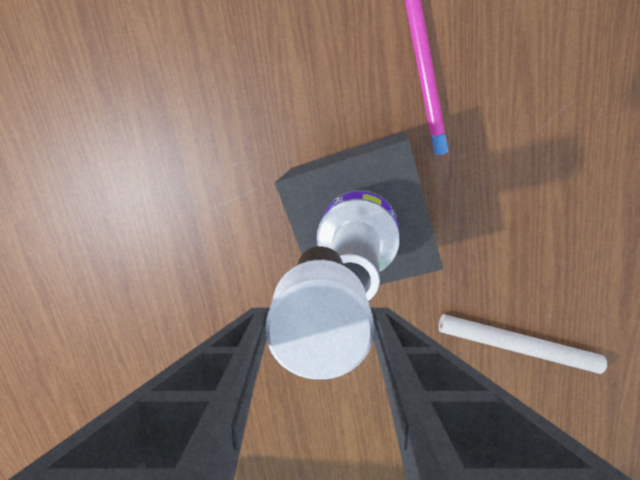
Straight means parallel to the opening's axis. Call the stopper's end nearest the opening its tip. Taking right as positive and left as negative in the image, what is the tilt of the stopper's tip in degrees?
-7°

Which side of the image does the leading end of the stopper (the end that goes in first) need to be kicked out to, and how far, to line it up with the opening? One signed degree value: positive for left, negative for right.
-7°

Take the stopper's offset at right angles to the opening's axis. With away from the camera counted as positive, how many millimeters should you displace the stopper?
19 mm

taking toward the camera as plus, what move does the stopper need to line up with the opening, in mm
-19 mm

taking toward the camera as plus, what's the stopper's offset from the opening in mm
+19 mm

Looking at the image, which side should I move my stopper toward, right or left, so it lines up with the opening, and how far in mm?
Right, 12 mm

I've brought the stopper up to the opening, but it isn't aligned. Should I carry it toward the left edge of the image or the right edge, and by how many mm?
The right edge, 12 mm

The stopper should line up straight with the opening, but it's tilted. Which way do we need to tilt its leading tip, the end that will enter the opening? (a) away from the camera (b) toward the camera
b
